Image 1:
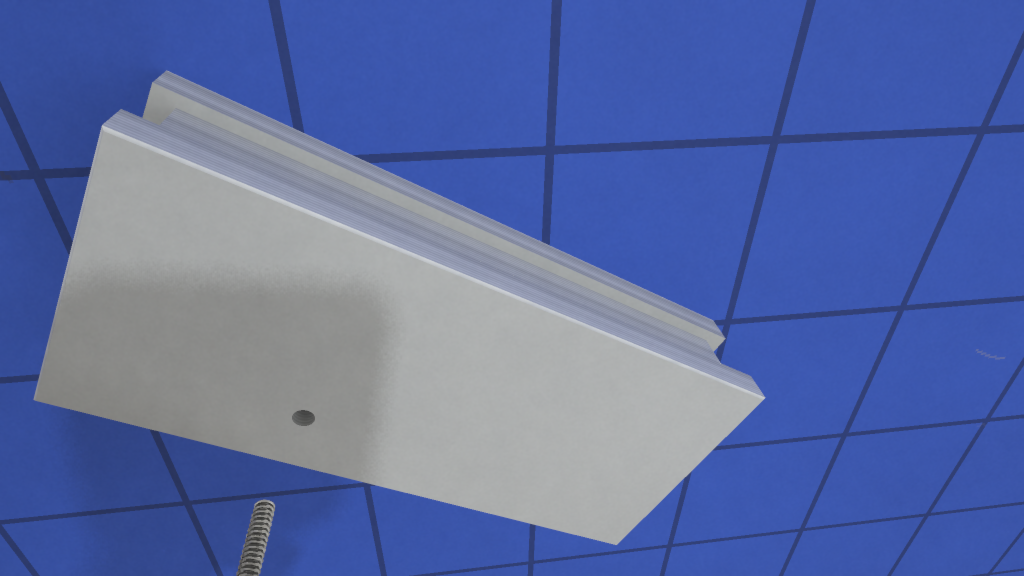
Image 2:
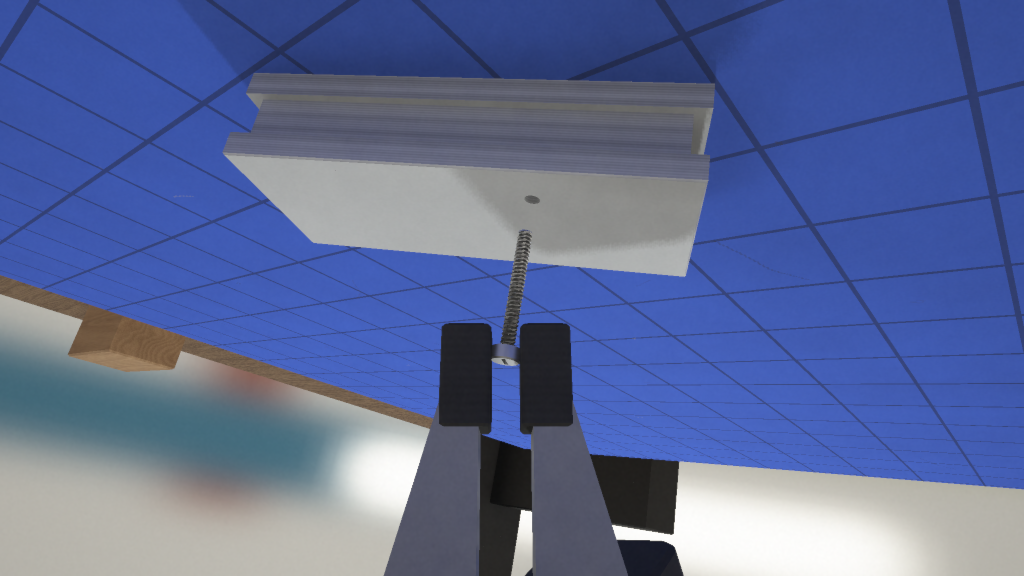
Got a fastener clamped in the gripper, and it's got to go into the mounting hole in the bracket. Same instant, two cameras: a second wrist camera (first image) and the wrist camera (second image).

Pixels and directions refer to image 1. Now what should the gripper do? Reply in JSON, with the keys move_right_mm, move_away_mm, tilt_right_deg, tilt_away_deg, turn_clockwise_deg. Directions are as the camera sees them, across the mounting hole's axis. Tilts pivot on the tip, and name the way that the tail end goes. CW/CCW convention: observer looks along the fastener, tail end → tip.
{"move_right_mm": 2.9, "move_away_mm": -6.6, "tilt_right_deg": 1, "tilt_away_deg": 0, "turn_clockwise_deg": 0}
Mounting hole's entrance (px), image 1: [303, 418]
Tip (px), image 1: [265, 505]
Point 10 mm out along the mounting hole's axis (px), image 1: [294, 468]
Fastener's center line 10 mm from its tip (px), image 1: [249, 568]
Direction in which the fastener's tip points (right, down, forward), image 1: [-0.12, -0.55, 0.83]
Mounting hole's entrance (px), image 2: [532, 199]
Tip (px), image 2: [525, 232]
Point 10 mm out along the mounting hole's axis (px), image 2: [524, 240]
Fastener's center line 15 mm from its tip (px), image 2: [514, 301]
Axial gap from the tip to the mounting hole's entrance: 11.6 mm
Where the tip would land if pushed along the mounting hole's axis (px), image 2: [534, 182]
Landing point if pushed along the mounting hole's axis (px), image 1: [278, 444]

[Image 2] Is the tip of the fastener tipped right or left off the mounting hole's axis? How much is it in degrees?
1° left
